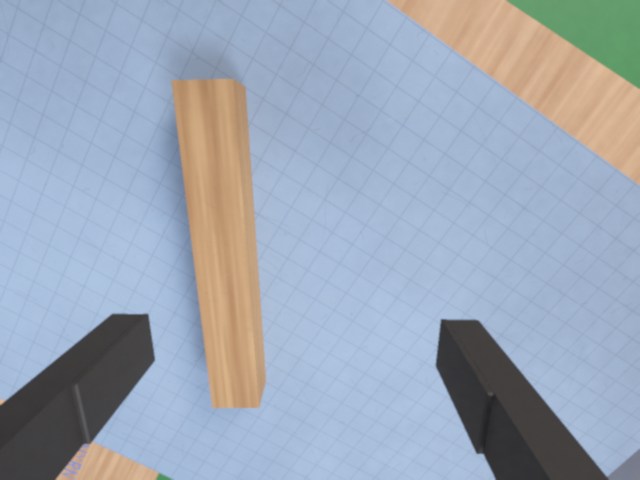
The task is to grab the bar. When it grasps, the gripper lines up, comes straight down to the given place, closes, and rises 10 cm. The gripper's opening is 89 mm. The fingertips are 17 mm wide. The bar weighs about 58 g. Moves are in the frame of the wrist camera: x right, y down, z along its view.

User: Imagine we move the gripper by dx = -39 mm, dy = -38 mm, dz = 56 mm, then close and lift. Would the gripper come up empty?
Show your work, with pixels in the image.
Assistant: Open fingertips: (127, 224) and (315, 226)
Their height above the table: 20 mm
Way in: clear.
The fingers overlap it by 3 mm from their tips.
Width at the pads: 25 mm
Once gripped, the pads press on it head-on.
Weight: about 58 g
Center of mass: (227, 258), 20 mm horizontally from the middle of where it's gripped
The pads can hold that.
Answer: No

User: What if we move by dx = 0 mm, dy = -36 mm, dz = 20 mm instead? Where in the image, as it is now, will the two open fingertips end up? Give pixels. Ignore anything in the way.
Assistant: (178, 225) and (419, 227)
